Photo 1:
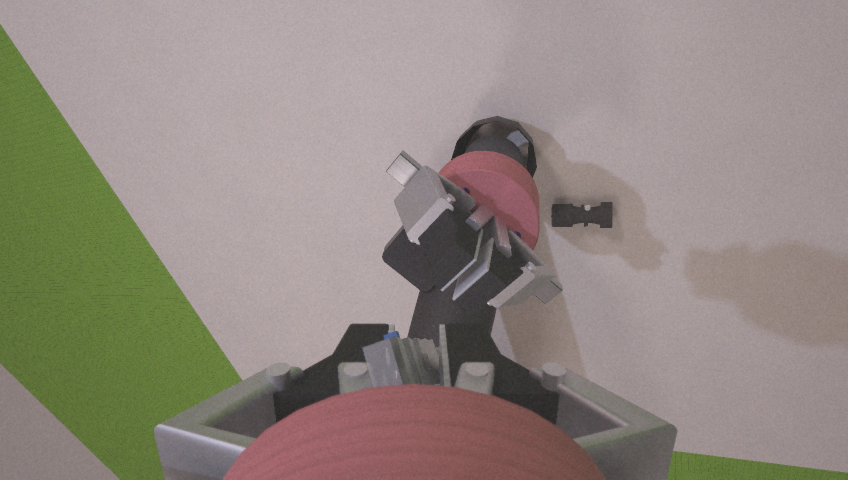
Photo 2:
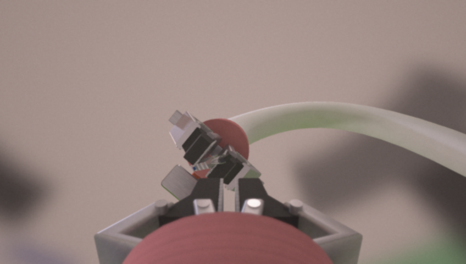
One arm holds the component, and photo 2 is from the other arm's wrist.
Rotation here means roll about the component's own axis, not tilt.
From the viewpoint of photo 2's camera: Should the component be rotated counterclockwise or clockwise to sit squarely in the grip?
Counterclockwise
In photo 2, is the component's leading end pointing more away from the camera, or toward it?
Toward
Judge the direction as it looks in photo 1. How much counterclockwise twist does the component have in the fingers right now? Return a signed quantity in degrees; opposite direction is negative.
18
